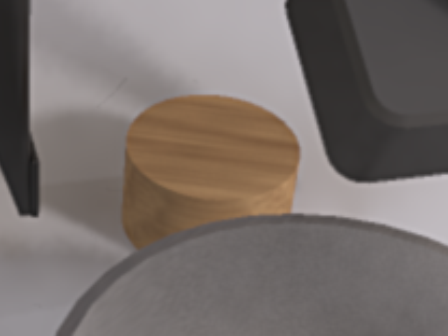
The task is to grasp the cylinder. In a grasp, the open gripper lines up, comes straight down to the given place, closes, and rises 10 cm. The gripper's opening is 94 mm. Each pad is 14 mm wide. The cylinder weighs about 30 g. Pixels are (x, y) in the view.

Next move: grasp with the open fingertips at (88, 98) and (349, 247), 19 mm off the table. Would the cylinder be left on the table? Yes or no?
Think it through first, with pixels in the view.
Way in: clear.
The fingers overlap it by 8 mm from their tips.
Width at the pads: 47 mm
Once gripped, the pads press on it head-on.
Weight: about 30 g
Center of mass: (208, 183), 0 mm horizontally from the middle of where it's gripped
The pads can hold that.
Answer: No
